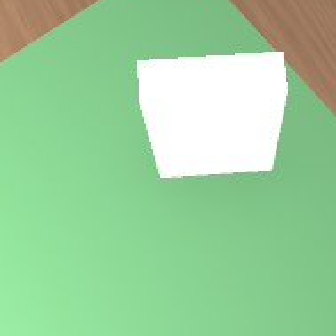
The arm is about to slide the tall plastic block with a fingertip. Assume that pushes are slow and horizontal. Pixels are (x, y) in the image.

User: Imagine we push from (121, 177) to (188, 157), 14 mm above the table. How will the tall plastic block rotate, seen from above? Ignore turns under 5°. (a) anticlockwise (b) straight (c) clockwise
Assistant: b
